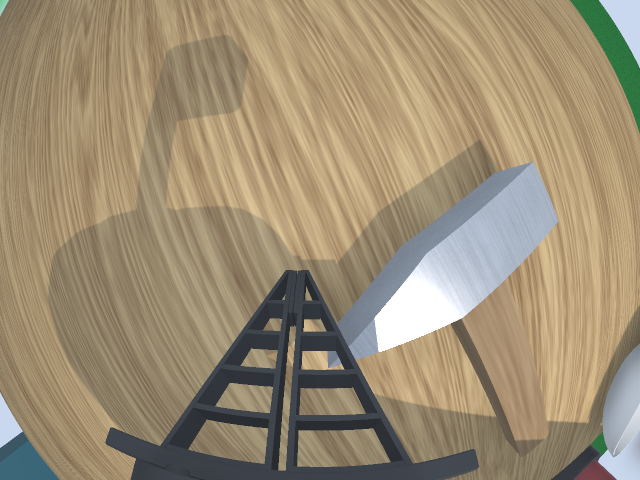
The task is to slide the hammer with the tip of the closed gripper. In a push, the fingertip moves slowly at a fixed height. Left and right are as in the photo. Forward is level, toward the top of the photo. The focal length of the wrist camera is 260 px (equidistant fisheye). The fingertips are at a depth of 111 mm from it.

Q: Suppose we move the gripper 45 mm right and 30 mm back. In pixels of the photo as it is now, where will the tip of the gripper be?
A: (395, 339)

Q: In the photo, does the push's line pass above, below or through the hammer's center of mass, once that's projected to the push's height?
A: Below it

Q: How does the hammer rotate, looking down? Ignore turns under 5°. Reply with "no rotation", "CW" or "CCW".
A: CCW
